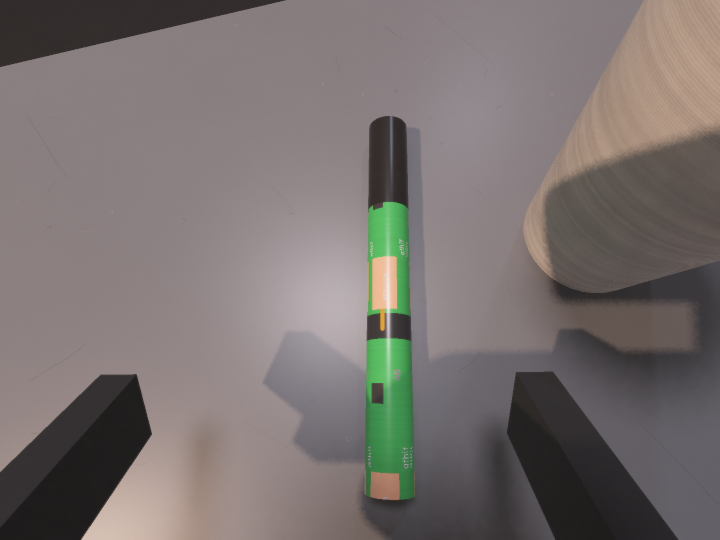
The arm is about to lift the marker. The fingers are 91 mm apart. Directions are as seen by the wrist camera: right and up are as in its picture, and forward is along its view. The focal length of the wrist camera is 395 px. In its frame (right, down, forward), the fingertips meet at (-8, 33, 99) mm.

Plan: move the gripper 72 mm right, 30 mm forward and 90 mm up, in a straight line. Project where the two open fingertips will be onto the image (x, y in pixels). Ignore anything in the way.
(416, 97) and (698, 93)

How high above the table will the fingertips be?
46 mm

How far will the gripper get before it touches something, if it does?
About 46 mm
